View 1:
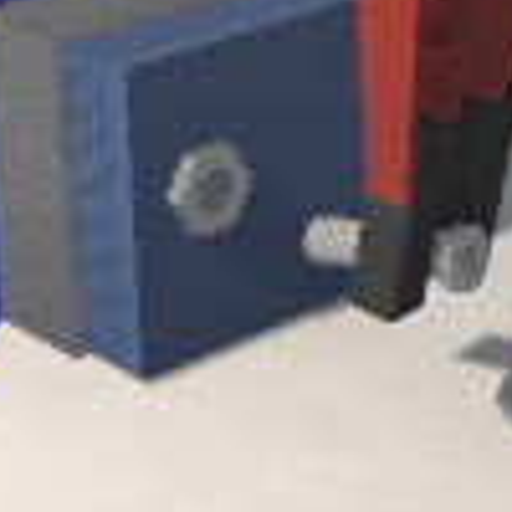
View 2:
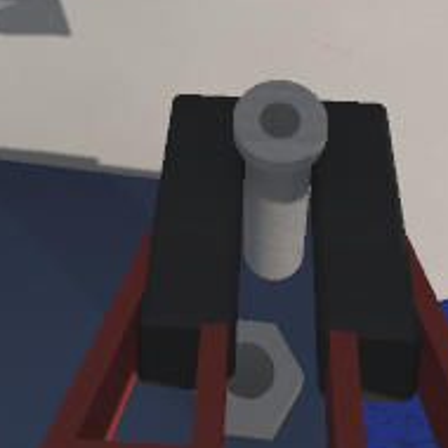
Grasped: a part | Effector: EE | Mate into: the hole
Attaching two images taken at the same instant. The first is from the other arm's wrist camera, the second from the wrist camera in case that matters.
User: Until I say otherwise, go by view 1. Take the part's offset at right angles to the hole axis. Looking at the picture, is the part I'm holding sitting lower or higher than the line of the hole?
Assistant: lower

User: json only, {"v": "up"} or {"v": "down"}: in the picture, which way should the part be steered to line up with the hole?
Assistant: {"v": "up"}

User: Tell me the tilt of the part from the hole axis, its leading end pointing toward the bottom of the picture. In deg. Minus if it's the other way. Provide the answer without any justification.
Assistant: 11

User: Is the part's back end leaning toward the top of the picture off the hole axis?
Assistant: Yes

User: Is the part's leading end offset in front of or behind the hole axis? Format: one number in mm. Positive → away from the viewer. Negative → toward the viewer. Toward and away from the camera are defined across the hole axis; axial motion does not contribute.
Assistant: 1

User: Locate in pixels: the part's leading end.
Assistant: (320, 239)

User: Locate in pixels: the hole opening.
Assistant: (216, 191)

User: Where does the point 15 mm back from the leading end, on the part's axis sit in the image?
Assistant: (402, 250)

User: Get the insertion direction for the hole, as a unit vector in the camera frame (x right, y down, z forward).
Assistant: [-0.59, -0.35, 0.73]

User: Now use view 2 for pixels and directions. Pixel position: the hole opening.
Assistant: (246, 369)

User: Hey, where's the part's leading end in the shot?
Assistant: (273, 250)

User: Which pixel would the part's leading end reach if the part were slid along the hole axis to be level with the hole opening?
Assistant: (246, 361)

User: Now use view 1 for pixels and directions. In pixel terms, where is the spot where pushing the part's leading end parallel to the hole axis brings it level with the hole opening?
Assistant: (217, 197)
